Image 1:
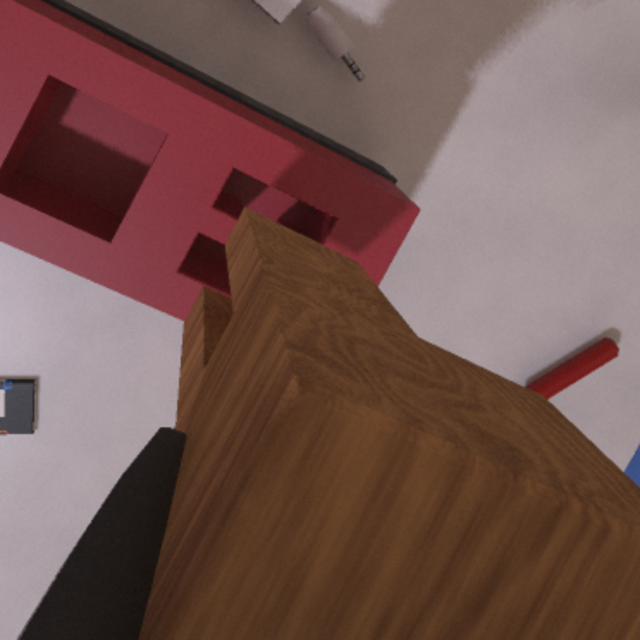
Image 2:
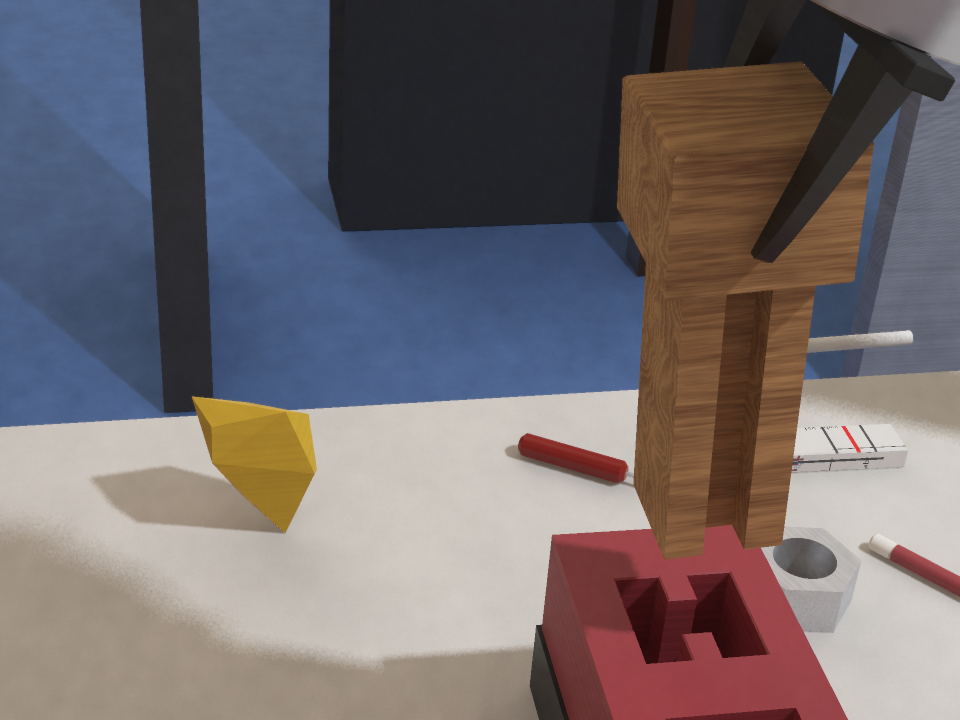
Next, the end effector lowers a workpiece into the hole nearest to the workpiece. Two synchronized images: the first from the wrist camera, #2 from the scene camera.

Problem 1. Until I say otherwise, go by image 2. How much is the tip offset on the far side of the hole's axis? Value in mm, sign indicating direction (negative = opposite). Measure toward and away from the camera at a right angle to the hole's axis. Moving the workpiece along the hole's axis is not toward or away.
2.0
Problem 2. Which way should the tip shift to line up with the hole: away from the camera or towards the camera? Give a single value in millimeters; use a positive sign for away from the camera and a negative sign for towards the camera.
-2.0
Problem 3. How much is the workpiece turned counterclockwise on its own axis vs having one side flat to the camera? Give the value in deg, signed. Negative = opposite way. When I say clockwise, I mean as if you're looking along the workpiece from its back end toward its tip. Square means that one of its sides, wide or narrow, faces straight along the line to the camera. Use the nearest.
20.1
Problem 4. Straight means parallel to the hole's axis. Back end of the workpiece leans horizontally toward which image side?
Left
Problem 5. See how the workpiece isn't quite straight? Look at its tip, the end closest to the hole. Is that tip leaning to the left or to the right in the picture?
Right
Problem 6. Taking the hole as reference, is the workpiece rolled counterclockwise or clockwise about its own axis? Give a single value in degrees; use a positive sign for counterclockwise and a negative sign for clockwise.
0.0
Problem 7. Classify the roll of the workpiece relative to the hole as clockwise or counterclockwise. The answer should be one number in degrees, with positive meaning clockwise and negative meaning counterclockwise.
0.0
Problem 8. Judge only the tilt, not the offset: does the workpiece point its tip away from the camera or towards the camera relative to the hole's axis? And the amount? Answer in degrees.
2.6 degrees away
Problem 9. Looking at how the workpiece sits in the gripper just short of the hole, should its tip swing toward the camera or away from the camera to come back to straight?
Its tip should swing 2.6° toward the camera.
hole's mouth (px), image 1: (258, 244)
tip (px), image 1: (272, 292)
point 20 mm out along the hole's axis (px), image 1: (262, 265)
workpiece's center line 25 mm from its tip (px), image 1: (281, 322)
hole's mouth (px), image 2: (689, 615)
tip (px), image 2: (705, 513)
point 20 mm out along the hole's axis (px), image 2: (698, 566)
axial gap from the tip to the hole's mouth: 38.9 mm
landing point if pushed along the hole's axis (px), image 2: (688, 610)
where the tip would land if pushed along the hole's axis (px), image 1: (263, 248)
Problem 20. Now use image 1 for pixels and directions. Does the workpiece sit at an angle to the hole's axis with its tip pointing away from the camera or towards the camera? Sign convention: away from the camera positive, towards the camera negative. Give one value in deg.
4.0
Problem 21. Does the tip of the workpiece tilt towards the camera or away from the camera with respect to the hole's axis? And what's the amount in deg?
4.0 degrees away
